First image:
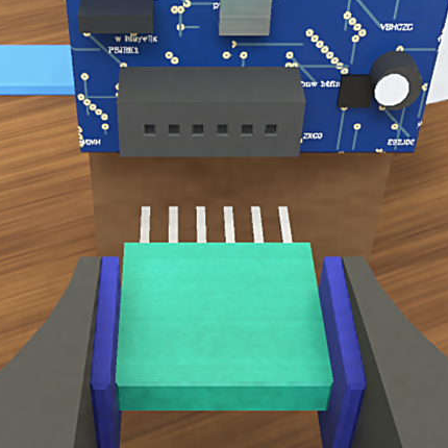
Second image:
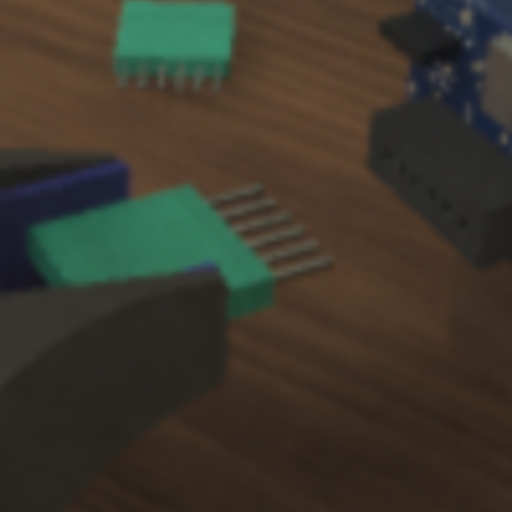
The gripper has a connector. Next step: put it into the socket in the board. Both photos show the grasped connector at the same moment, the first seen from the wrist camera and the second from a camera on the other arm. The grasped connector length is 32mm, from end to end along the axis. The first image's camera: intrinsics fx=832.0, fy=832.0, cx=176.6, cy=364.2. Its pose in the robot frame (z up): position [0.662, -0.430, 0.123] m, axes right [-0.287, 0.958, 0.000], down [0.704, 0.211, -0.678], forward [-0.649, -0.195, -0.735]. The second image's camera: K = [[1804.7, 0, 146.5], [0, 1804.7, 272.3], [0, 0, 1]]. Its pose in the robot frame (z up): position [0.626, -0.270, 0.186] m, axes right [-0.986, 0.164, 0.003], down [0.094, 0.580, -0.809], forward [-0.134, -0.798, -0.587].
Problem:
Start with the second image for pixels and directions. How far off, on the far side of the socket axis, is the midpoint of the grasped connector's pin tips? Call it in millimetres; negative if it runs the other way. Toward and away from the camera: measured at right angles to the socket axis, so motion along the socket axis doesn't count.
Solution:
0
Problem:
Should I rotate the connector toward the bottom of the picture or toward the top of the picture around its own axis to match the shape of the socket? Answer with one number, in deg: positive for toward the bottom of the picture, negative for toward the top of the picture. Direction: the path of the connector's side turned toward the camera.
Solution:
0.0
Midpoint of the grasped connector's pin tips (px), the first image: [214, 210]
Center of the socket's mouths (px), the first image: [210, 130]
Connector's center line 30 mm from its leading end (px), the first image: [222, 386]
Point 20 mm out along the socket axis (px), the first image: [214, 215]
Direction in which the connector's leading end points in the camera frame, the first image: [0.00, -0.74, 0.68]
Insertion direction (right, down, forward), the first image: [0.00, -0.74, 0.68]
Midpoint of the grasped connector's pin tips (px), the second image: [295, 224]
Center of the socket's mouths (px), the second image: [423, 188]
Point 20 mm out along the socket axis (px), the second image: [287, 227]
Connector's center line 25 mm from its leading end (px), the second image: [114, 276]
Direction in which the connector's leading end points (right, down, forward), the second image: [0.90, -0.26, 0.36]
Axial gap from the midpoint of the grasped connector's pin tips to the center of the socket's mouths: 19 mm
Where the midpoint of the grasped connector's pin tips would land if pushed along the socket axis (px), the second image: [423, 188]
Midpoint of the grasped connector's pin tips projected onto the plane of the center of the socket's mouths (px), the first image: [210, 130]
